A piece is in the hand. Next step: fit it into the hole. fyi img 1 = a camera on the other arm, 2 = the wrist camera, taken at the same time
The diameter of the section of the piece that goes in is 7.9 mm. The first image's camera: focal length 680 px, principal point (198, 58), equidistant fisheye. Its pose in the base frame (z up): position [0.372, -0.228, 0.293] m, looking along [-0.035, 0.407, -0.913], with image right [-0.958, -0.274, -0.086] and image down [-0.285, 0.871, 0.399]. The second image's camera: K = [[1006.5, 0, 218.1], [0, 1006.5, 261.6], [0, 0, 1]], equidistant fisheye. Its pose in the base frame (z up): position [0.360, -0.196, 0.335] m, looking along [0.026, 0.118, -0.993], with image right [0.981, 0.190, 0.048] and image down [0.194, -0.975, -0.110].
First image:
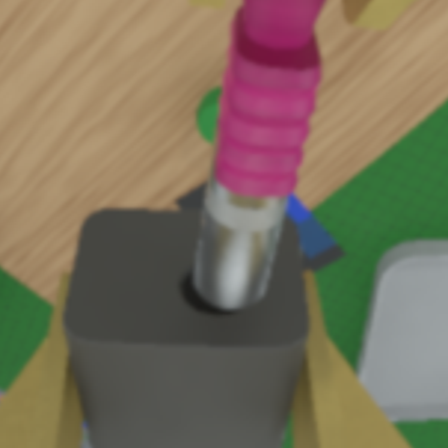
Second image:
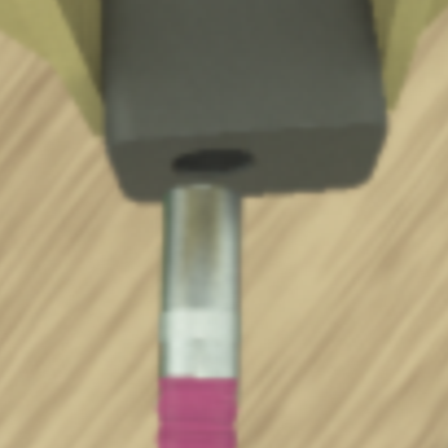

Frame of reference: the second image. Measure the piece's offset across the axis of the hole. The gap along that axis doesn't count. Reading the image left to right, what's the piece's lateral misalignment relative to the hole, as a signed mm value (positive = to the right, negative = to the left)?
-1.3 mm

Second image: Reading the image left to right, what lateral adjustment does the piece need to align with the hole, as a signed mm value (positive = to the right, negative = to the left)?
+1.3 mm

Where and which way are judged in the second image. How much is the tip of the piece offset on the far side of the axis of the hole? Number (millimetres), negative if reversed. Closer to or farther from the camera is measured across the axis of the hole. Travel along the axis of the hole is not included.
-3.2

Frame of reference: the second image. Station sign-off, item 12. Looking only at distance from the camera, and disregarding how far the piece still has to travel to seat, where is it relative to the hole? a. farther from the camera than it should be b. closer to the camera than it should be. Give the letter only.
b

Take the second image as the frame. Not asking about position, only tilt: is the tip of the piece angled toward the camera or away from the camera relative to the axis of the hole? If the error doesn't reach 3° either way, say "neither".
neither

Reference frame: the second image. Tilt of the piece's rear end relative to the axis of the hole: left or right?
left

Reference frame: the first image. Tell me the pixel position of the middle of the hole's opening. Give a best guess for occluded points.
(216, 285)

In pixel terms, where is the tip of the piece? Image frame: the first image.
(229, 282)

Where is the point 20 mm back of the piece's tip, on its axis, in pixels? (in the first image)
(257, 138)

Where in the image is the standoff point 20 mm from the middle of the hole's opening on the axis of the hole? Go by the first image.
(223, 154)

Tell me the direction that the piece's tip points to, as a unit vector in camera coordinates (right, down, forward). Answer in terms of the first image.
[-0.10, 0.86, 0.49]

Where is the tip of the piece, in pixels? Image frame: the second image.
(203, 195)

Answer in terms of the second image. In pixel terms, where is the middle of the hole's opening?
(213, 163)

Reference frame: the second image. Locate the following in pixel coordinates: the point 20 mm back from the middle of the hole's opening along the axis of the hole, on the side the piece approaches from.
(227, 356)

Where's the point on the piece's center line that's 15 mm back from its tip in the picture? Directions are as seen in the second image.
(199, 347)

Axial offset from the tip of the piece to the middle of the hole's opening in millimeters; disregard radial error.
4.4 mm

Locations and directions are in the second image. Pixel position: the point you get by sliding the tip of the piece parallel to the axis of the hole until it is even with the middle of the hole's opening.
(200, 154)

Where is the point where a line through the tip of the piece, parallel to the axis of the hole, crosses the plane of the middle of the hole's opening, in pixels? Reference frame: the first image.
(227, 307)

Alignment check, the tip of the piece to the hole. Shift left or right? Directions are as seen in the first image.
left
